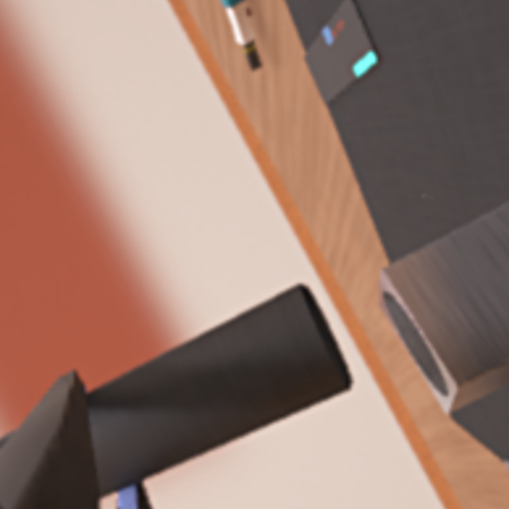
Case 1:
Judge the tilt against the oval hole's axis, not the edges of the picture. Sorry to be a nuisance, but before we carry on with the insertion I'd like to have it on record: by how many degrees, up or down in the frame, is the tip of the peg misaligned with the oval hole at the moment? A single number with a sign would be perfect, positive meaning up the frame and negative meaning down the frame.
-2°

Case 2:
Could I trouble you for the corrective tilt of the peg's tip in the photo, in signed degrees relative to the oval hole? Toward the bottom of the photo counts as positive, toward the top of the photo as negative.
-2°

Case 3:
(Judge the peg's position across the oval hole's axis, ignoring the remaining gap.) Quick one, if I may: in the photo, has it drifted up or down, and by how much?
Up, 9 mm

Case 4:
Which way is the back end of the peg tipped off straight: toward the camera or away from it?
The back end is tipped away from the camera.

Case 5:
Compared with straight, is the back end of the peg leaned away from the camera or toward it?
Away from the camera

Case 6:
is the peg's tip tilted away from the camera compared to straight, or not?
no

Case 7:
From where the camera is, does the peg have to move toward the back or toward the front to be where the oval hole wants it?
front

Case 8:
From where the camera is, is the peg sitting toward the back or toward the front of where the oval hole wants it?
back
